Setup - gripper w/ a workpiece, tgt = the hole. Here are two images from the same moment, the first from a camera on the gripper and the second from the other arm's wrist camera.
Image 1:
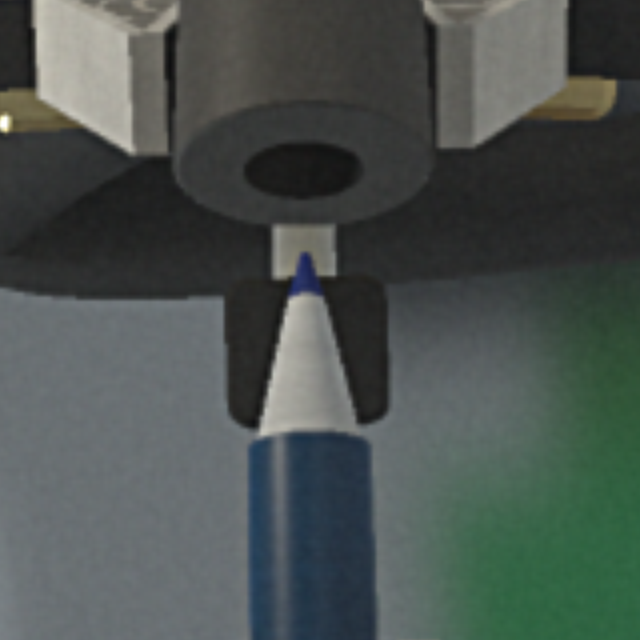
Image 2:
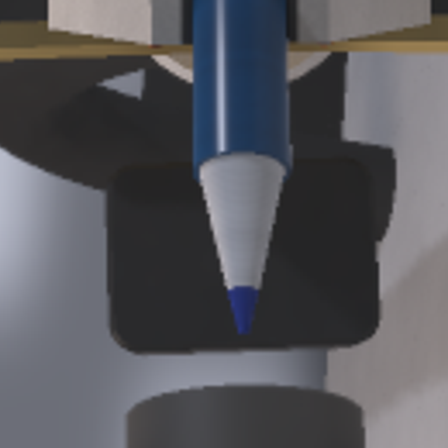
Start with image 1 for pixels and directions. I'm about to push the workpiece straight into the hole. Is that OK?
Yes. It's lined up and straight, so slide it straight in.
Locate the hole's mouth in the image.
[303, 171]
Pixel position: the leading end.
[305, 255]
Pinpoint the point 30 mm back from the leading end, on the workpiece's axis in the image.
[312, 575]
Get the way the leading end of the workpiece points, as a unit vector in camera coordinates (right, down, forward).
[-0.03, -0.97, 0.25]
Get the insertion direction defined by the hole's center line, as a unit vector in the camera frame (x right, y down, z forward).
[-0.03, -0.97, 0.25]
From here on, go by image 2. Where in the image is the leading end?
[243, 332]
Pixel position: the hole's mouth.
[245, 414]
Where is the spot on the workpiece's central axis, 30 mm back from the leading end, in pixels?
[240, 83]
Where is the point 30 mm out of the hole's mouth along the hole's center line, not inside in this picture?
[241, 152]
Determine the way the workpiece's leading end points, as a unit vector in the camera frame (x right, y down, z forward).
[0.02, 0.96, -0.29]
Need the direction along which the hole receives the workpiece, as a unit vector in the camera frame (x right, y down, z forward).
[0.02, 0.96, -0.29]
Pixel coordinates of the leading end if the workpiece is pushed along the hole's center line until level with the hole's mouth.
[245, 414]
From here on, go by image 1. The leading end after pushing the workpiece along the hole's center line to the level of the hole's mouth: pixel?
[303, 171]
